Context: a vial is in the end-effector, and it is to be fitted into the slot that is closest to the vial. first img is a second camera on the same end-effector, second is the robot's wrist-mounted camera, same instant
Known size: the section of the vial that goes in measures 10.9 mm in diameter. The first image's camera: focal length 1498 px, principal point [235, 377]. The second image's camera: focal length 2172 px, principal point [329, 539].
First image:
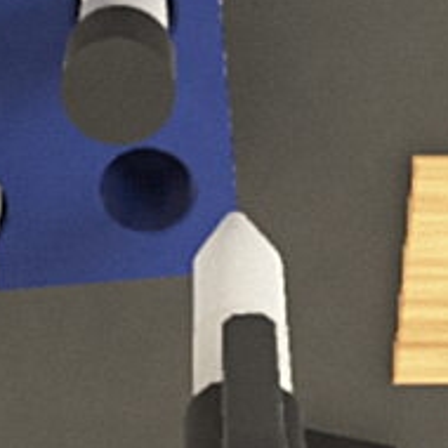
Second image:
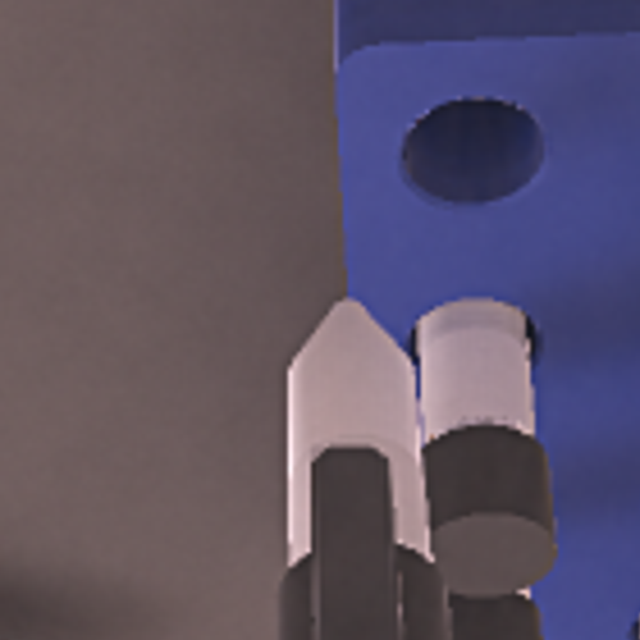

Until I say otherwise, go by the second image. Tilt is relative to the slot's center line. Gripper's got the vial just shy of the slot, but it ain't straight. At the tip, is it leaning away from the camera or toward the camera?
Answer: Away
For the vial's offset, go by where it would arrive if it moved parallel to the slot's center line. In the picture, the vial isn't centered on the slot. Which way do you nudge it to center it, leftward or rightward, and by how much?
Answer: Rightward, 12.0 mm
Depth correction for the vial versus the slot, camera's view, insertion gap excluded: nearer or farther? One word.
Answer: nearer
